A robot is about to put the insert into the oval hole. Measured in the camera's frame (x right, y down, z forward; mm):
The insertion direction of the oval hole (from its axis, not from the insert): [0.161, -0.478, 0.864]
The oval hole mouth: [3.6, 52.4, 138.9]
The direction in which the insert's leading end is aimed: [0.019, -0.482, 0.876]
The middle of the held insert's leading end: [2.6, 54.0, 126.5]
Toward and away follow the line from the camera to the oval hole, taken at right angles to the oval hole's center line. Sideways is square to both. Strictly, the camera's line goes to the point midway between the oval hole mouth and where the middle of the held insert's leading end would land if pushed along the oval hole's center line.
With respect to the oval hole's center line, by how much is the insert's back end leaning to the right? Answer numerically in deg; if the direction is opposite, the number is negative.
+8
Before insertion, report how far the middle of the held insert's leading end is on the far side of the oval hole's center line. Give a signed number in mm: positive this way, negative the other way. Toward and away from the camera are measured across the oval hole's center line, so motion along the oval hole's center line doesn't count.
-4.7
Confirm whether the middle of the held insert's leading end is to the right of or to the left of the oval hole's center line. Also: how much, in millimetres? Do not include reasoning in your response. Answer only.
0.4 mm right
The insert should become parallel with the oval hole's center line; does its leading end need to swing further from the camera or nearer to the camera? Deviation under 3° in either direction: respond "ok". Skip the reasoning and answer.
ok
